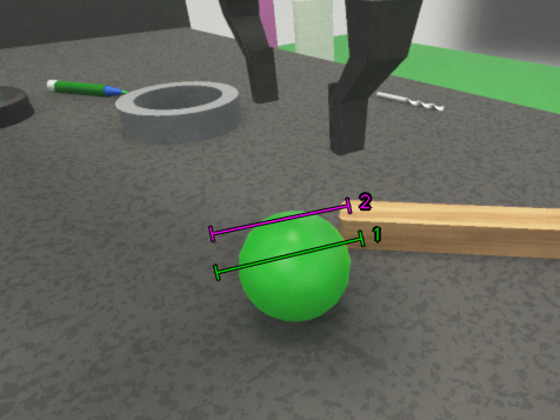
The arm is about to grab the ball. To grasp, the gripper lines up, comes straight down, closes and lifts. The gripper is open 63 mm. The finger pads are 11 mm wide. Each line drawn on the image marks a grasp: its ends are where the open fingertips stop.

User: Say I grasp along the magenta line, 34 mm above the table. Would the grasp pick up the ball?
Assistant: No
